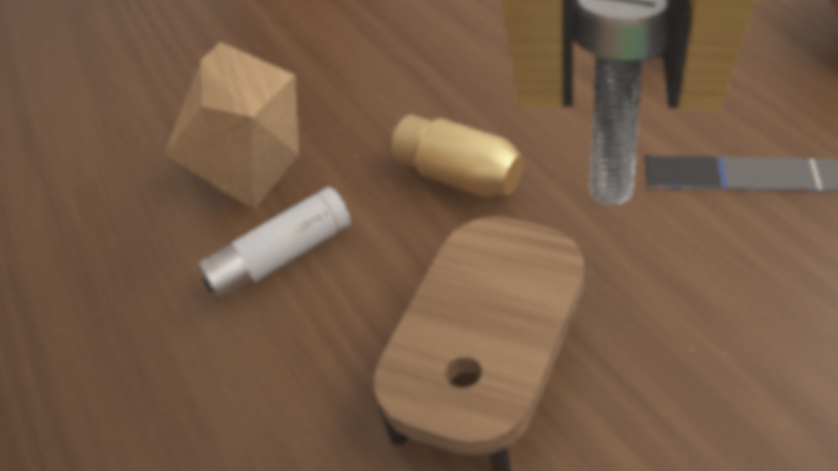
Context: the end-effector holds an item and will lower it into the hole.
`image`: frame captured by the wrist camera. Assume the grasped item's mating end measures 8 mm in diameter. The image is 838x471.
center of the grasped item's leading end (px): [610, 192]
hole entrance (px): [463, 372]
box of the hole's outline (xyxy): [444, 356, 482, 388]
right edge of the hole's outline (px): [482, 371]
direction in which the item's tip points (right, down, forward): [-0.01, 0.74, 0.68]
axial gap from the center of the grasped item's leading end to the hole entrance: 64.8 mm
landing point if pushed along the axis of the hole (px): [599, 381]

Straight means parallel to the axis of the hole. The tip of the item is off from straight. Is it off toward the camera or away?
toward

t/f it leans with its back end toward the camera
false

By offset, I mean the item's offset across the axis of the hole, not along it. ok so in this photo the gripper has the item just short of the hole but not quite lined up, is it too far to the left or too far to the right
too far to the right

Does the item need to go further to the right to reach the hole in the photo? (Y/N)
N

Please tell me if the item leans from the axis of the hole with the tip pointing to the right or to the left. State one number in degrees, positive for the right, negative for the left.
-1

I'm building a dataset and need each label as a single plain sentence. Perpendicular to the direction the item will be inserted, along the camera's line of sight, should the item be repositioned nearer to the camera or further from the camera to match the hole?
It should be repositioned further from the camera.
